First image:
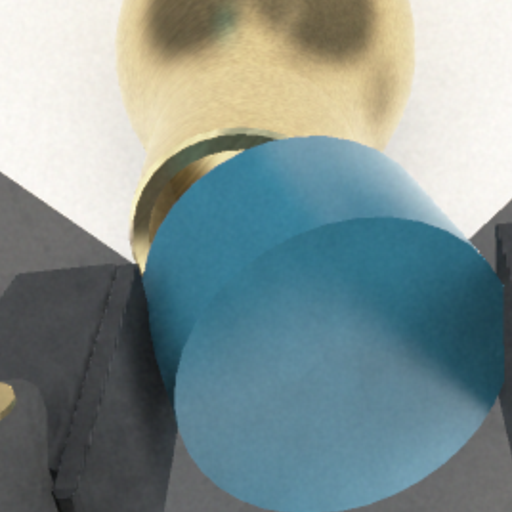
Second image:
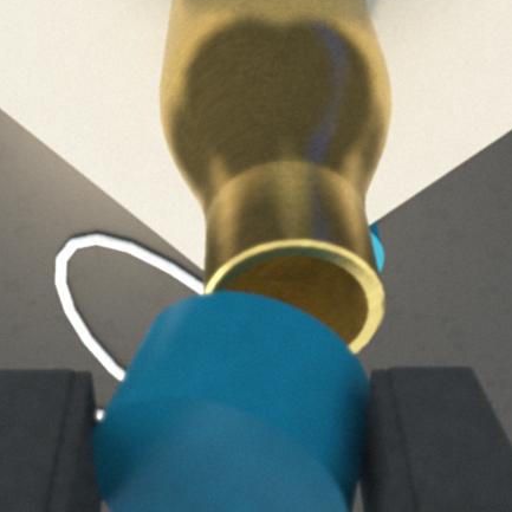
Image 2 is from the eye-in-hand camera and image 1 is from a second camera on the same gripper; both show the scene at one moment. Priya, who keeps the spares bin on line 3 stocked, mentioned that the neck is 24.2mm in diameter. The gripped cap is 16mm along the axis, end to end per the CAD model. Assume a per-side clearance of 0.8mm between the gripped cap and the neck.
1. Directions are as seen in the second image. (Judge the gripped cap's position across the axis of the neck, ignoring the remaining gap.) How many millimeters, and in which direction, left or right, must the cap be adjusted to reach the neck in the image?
5.5 mm, right

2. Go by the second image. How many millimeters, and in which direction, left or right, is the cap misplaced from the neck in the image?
5.5 mm, left

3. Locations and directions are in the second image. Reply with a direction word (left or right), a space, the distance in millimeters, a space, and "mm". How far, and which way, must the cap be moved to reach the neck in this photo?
right 5.5 mm

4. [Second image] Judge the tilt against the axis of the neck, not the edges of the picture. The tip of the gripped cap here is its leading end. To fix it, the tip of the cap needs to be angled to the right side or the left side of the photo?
It needs to be angled to the left side.

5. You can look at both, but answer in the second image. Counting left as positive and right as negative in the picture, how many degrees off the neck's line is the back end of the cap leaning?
17°

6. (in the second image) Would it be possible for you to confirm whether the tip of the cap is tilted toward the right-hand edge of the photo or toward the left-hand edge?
It is tilted toward the right-hand edge.

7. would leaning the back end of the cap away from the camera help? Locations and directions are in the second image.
yes

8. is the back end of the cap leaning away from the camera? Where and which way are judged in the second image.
no
